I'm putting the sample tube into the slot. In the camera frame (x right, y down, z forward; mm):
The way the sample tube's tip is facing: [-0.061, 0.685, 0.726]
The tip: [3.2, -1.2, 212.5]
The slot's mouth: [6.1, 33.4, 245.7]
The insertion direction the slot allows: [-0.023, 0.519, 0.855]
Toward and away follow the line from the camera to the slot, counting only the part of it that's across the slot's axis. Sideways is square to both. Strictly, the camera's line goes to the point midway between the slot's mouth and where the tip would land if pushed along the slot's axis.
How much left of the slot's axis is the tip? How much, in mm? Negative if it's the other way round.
5

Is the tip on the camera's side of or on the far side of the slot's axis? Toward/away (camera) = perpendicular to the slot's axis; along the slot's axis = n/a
Far side

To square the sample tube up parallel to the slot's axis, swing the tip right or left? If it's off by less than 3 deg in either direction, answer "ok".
ok

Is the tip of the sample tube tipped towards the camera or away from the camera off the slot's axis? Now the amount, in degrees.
12 deg towards
